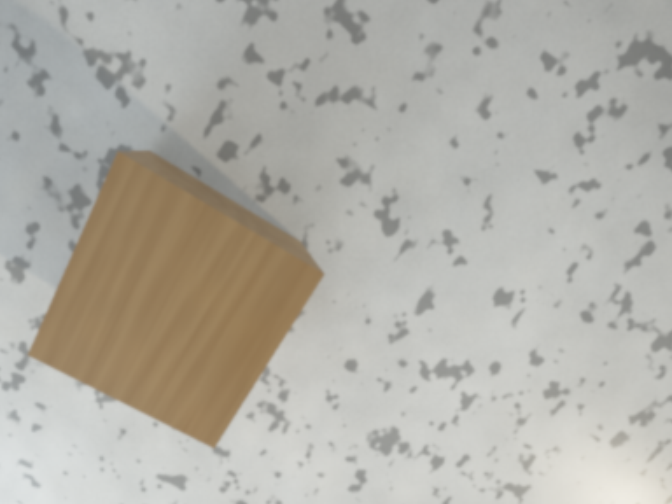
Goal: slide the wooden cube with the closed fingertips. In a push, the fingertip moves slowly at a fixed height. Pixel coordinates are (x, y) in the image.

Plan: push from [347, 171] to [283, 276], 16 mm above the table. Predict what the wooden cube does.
It slides, and turns clockwise by about 25° (seen from above).
